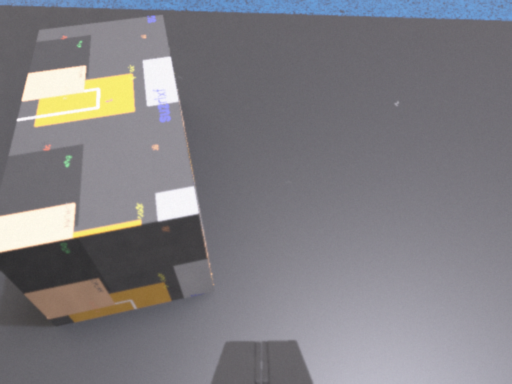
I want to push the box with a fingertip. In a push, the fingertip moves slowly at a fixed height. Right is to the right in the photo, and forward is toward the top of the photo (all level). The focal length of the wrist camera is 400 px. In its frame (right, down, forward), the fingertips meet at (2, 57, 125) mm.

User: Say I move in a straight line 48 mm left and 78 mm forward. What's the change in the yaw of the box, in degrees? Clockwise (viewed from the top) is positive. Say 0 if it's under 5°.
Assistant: 0

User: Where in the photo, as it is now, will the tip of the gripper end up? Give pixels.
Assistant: (151, 187)

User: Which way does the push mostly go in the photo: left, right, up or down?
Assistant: up

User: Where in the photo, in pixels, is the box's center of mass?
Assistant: (117, 146)
